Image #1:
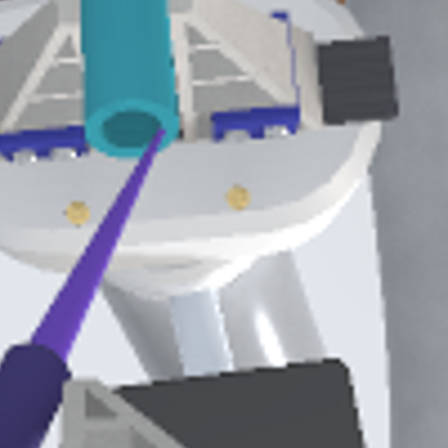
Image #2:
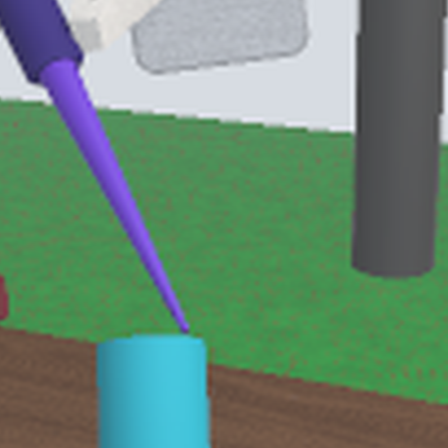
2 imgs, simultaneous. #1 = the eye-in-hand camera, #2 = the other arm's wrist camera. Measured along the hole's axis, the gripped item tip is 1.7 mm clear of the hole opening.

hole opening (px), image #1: (131, 130)
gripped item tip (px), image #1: (161, 130)
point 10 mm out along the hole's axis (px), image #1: (134, 185)
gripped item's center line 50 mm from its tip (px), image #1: (15, 412)
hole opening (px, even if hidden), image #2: (151, 344)
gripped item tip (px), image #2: (185, 331)
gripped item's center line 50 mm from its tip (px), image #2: (36, 28)
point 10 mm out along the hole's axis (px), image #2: (148, 268)
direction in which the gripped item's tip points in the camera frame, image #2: [0.44, 0.85, -0.29]
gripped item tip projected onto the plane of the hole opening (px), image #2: (186, 344)
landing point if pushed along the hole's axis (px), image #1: (161, 121)
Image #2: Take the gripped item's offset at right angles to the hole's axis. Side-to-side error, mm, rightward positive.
4.5 mm
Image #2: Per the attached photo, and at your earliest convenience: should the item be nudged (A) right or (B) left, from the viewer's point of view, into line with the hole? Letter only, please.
B
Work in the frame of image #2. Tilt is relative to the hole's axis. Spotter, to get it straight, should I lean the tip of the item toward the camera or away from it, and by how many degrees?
Away from the camera, 10°
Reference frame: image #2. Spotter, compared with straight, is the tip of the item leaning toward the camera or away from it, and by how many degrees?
Toward the camera, 10°
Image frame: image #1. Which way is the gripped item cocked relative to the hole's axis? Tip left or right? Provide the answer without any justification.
right
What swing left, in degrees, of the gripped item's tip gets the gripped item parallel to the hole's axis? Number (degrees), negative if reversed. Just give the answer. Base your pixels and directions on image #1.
23
